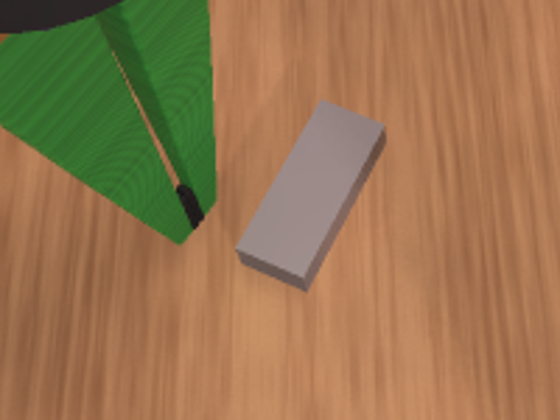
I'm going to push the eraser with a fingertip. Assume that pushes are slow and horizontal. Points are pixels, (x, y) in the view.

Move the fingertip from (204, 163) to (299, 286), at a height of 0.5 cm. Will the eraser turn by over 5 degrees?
Yes.
